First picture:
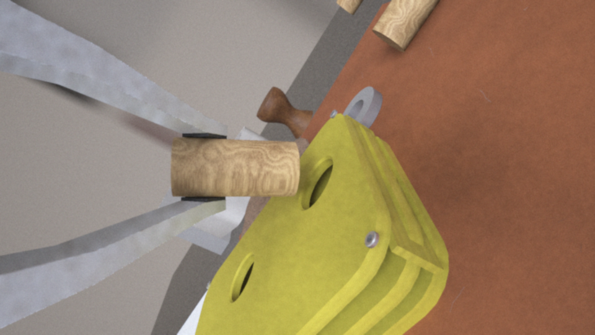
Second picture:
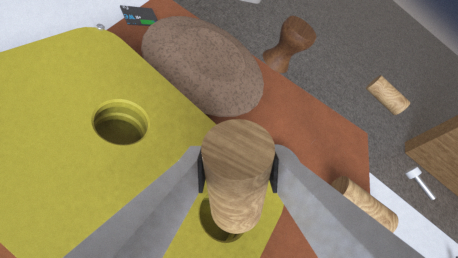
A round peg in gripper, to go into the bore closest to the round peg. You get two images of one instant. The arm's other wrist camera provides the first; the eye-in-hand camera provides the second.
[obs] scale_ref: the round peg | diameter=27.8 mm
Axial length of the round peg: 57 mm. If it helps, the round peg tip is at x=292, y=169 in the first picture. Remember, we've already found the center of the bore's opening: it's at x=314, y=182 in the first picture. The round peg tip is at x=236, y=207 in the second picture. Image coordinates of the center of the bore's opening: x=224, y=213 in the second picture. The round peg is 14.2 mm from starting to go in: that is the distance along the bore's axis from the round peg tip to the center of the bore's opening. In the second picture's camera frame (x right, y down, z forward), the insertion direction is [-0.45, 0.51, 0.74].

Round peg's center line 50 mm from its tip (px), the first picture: x=190, y=167
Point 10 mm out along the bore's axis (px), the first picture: x=298, y=174
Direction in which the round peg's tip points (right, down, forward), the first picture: [0.97, 0.02, 0.26]
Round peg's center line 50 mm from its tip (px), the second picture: x=237, y=157
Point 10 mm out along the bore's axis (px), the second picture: x=231, y=208
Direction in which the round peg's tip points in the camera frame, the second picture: [0.00, 0.63, 0.78]
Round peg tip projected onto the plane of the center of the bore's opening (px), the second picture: x=225, y=214
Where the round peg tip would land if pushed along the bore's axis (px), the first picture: x=315, y=181
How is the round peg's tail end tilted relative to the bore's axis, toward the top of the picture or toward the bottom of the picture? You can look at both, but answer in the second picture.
Up
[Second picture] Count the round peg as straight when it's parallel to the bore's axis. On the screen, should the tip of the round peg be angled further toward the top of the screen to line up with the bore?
Yes
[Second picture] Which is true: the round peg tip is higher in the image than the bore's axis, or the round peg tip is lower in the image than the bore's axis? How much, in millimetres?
Lower, 1 mm
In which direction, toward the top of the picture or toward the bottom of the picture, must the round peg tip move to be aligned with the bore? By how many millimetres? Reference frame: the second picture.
Up, 1 mm
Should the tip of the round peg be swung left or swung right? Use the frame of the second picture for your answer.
It should be swung left.
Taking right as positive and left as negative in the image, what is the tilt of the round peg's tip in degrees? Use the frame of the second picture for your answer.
26.5°
